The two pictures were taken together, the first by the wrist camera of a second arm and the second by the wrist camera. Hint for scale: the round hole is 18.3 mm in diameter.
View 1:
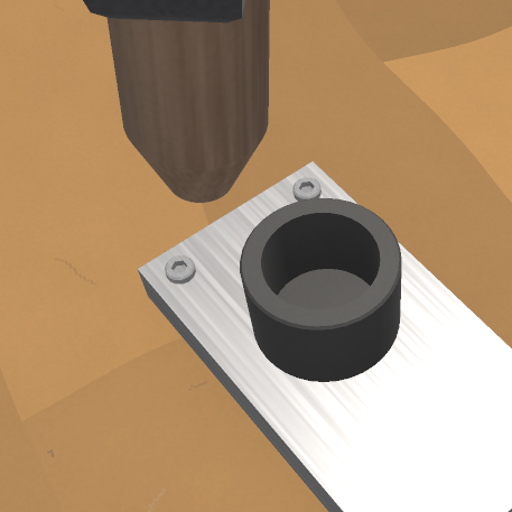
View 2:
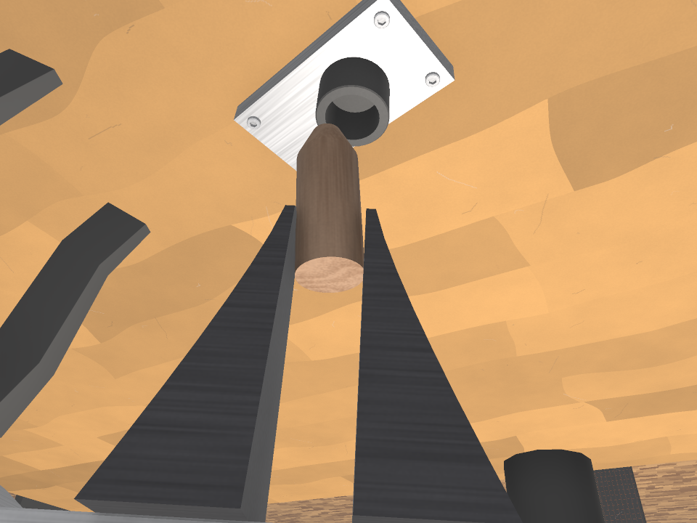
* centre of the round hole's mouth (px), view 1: (320, 259)
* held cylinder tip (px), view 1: (200, 179)
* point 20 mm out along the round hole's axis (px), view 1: (312, 173)
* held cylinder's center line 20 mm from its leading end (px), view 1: (191, 49)
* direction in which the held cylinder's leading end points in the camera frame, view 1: [-0.10, 0.61, 0.78]
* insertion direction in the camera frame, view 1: [0.01, 0.55, 0.84]
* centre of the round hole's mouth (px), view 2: (352, 118)
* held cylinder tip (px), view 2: (326, 134)
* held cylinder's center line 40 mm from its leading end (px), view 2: (329, 250)
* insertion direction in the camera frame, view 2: [0.05, -0.78, 0.62]
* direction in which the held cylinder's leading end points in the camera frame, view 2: [-0.04, -0.85, 0.53]
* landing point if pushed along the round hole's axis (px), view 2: (333, 82)
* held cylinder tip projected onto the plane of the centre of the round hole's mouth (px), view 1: (229, 290)
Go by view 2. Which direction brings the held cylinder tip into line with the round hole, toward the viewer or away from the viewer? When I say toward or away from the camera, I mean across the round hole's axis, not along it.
away
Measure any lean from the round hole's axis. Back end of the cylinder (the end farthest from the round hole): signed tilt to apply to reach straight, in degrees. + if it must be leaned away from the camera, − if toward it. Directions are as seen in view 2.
-6°
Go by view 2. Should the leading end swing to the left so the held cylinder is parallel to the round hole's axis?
no
